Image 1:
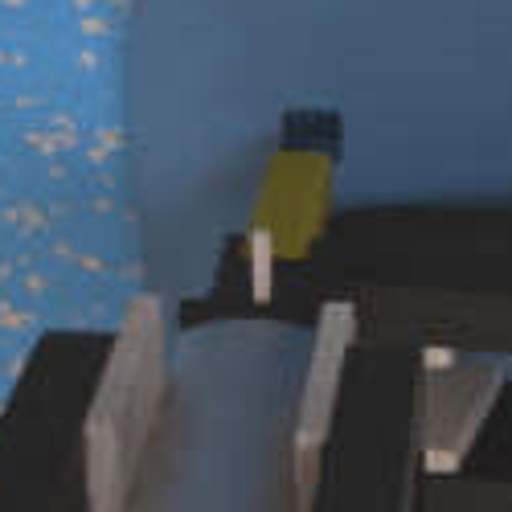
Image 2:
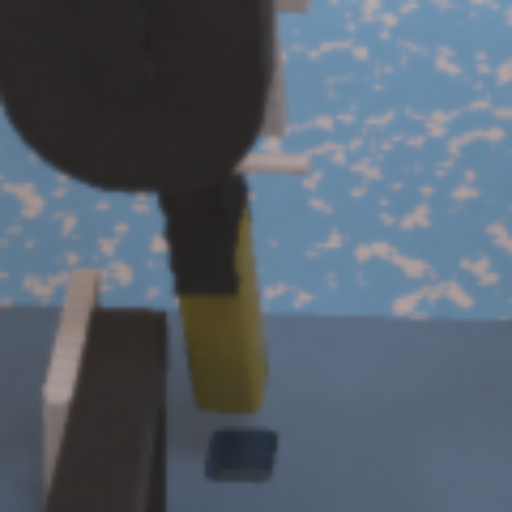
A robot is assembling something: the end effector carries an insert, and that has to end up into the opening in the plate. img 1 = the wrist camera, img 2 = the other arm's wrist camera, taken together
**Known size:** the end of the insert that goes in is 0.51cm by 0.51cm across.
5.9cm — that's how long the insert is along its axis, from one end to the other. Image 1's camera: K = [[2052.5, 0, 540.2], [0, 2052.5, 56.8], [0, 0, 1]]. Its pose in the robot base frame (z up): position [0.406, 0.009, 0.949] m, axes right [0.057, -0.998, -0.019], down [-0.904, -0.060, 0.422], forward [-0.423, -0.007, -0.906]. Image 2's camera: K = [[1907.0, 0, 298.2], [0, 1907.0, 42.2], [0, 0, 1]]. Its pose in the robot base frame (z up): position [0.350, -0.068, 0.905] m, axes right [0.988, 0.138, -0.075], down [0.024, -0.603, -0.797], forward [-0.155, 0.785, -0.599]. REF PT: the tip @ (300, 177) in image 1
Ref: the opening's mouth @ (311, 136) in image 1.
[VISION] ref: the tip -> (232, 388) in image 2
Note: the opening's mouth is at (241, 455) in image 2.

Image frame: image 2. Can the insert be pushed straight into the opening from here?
Yes. It's lined up and straight, so push it straight in.

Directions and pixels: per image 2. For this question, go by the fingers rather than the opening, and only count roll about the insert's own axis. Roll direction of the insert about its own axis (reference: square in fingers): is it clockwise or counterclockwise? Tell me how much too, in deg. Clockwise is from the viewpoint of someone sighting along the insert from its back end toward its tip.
0°

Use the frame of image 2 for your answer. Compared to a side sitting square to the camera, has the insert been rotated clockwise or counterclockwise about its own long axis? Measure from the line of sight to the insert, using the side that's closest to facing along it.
Clockwise
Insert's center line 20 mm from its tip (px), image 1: (267, 306)
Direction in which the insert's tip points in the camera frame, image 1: [0.02, -0.42, 0.91]
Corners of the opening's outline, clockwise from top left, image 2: (212, 427), (280, 430), (271, 483), (201, 480)
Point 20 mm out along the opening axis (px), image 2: (215, 265)
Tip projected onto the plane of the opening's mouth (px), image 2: (241, 455)
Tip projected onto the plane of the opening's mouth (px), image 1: (311, 136)
